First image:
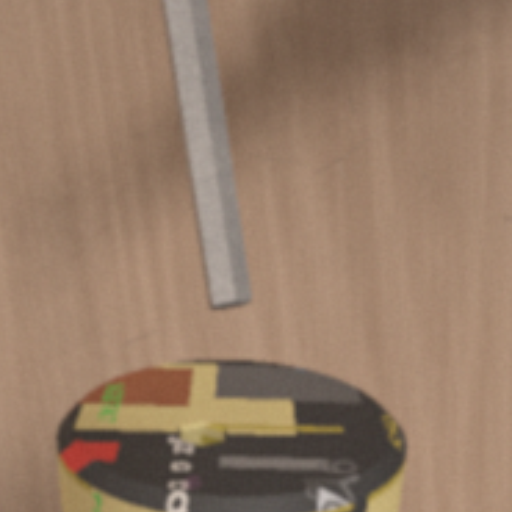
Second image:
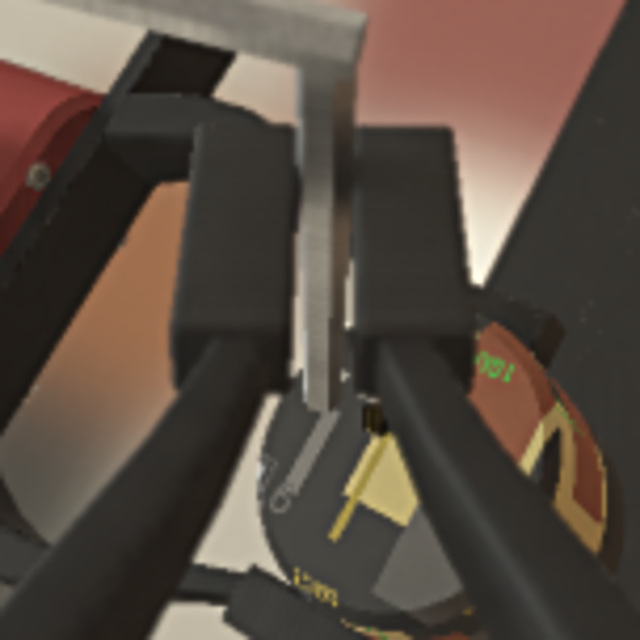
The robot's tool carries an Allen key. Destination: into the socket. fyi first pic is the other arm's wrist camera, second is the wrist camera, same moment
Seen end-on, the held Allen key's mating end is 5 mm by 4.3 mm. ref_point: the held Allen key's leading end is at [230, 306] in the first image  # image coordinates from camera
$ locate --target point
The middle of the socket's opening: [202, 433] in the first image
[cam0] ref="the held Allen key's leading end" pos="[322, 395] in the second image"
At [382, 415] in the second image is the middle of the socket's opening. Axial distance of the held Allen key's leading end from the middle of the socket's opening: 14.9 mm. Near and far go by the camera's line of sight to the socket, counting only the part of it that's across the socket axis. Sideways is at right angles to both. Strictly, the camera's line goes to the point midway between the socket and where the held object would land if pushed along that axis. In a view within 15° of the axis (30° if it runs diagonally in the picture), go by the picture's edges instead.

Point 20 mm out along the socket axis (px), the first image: [204, 257]
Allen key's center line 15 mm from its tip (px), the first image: [207, 159]
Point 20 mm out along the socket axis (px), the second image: [315, 358]
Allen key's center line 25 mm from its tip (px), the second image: [323, 316]
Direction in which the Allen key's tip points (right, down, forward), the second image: [-0.02, 0.51, 0.86]
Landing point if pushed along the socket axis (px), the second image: [372, 435]
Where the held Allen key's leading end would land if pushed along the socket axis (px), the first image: [227, 433]

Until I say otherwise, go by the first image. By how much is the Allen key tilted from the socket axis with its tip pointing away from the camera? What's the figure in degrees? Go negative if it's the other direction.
-23.8

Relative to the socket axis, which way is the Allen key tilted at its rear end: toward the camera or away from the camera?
Away

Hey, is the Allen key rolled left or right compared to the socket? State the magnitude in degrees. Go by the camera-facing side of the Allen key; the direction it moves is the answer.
Unclear from this view: probably between 4.0° right and 33.0° right. A closer look or another angle would help.

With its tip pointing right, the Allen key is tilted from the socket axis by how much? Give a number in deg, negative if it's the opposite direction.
10.4

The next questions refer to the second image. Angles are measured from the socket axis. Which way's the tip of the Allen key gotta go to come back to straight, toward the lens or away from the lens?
Toward

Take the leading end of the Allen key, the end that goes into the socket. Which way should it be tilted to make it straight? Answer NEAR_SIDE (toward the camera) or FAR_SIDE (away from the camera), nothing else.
NEAR_SIDE
